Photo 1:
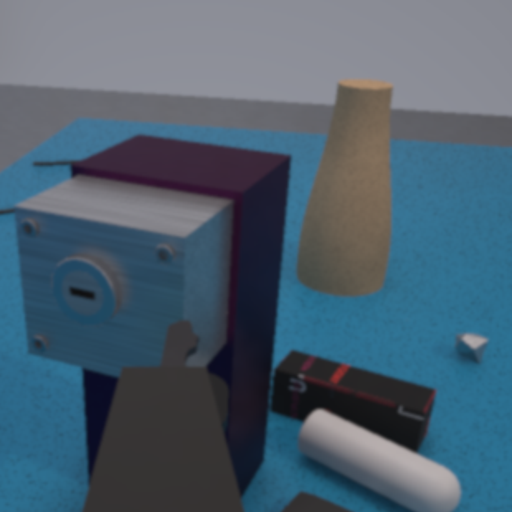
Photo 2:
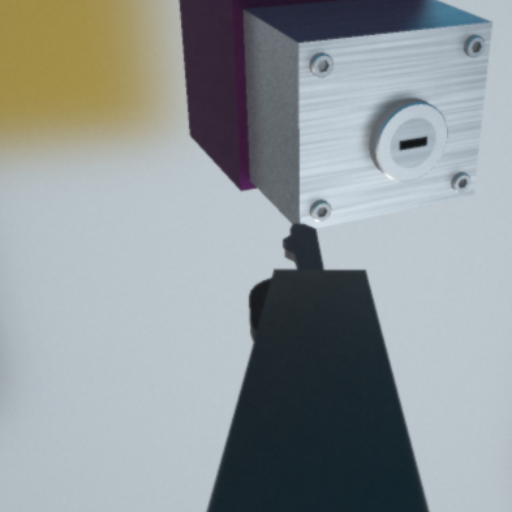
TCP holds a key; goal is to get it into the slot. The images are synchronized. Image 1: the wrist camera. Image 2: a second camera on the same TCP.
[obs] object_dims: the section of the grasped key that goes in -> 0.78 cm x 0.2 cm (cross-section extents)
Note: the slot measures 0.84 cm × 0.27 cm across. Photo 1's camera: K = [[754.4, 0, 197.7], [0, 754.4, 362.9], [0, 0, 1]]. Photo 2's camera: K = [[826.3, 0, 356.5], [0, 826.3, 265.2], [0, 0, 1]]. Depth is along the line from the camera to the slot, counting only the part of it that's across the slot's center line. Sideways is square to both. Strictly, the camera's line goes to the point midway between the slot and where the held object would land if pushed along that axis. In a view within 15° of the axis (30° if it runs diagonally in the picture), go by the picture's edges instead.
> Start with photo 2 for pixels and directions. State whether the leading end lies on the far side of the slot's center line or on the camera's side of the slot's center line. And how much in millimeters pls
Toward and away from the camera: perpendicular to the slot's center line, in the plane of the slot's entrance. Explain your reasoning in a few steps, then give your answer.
Photo 2: leading end at (297, 227), slot at (413, 143)
Photo 1: leading end at (185, 324), slot at (82, 293)
Let g be the gap along the axis, d the offset away from photo 2's camera, and s the offset downward in photo 2
s ≈ 33.2 mm
In photo 2 it looks -11.3 mm out along the axis: 0.62 g + 0.78 d - 0.1 s = -11.3
In photo 1 it looks 20.8 mm across the axis (down is positive): -1.0 d - 0.1 s = 20.8
Solving: g = 17.5 mm, d = -24.1 mm
Answer: 24.1 mm to the camera's side

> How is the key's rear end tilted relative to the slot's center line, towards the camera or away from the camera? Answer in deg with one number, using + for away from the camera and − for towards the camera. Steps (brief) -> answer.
Leading end at (297, 227)
10 mm back along its center line: (301, 247)
If it were straight, that would be at (316, 246)
The difference has a component of 9.6 px towards the camera
At about 3.7 px/mm, that's 9.6 / 3.7 = 2.6 mm
Its rear end leans asin(2.6 / 10) = 15° that way, so its leading end points away from the camera
Answer: -15

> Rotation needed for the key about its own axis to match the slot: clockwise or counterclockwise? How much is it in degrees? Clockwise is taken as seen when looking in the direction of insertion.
0°

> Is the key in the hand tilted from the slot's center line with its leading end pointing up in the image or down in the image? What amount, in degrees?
13° up

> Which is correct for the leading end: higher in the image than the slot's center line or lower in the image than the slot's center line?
Lower

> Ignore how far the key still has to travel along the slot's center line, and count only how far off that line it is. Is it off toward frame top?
No
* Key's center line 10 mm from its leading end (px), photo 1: (181, 344)
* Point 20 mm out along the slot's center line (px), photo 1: (43, 321)
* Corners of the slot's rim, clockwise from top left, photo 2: (399, 140), (427, 136), (426, 145), (398, 150)
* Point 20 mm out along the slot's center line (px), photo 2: (456, 172)
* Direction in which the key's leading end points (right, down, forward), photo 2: [-0.13, -0.49, 0.86]
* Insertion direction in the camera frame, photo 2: [-0.46, -0.46, 0.76]
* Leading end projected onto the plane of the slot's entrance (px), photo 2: (268, 196)
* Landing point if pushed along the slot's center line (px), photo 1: (212, 297)
